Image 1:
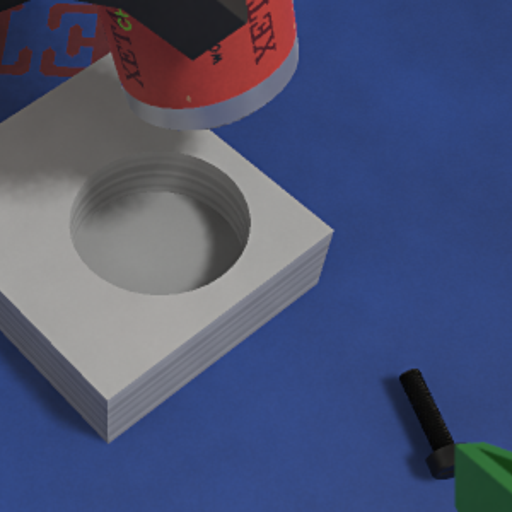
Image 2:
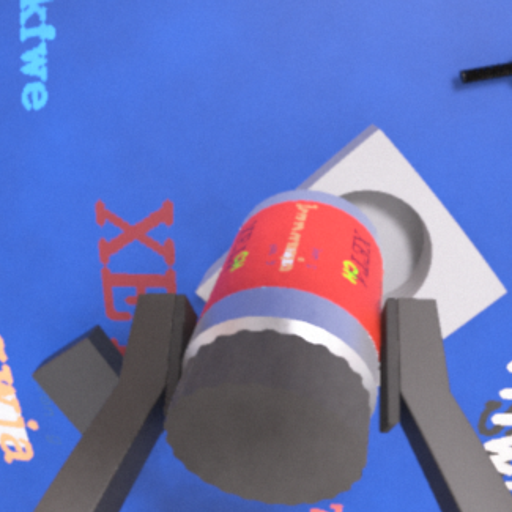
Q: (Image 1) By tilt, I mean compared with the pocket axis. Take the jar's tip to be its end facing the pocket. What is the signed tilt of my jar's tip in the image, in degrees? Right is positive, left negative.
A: 15.4°

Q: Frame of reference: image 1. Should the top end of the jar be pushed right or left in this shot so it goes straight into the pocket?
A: Right.

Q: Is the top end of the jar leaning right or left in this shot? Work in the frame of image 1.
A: Left.

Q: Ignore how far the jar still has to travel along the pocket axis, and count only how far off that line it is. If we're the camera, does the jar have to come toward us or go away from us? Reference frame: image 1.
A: toward us

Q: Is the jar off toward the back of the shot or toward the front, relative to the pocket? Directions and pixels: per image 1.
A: Toward the back

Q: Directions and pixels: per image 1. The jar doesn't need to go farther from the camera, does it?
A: No, it doesn't.

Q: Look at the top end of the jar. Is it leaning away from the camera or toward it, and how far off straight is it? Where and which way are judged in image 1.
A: Away from the camera, 5.9 degrees

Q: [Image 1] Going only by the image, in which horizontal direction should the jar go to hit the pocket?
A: Leftward

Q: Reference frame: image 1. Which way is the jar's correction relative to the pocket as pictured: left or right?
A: Left

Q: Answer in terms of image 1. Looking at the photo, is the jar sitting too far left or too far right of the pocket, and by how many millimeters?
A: Too far right, 8.8 mm
